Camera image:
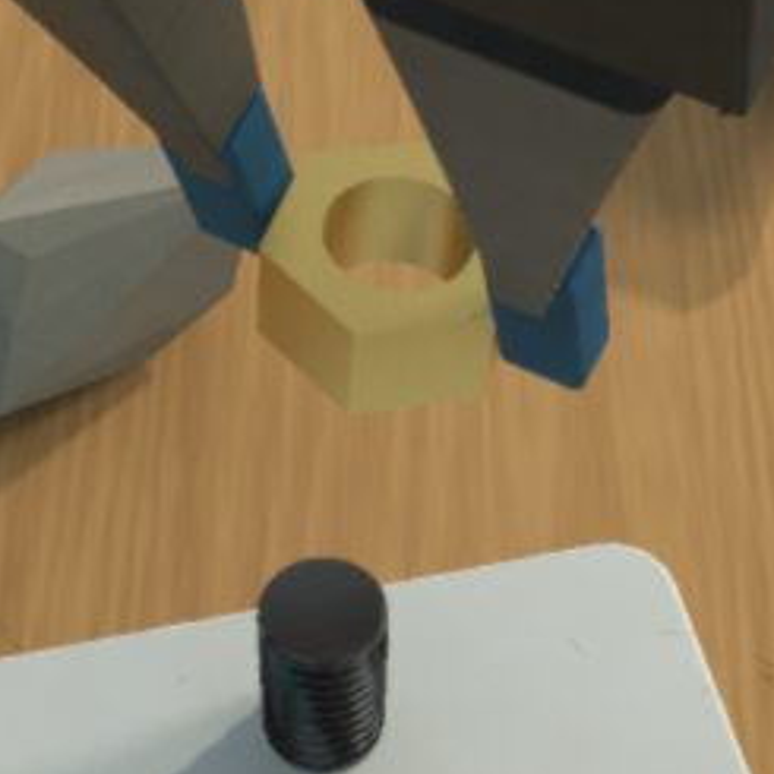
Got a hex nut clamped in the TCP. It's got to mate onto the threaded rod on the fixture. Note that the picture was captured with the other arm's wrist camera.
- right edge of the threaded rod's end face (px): (384,608)
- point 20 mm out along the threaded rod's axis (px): (322,507)
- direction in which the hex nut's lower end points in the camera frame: [-0.11, 0.61, 0.78]
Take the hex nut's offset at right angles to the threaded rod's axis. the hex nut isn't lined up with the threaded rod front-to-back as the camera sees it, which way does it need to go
forward, toward the camera
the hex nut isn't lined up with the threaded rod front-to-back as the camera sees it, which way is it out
back, away from the camera
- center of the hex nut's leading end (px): (390,316)
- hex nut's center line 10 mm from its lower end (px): (396,255)
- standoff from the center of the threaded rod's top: 35.5 mm
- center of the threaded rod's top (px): (323,607)
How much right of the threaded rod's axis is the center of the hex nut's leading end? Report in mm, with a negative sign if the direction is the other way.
7.1
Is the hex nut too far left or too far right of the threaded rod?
right
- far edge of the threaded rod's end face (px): (324,557)
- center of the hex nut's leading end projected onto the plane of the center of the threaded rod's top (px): (383,508)
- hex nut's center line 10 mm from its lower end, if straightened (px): (392,253)
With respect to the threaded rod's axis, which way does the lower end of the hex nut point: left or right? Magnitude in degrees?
left, 3°
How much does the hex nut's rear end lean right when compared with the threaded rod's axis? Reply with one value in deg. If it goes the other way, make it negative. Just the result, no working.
3
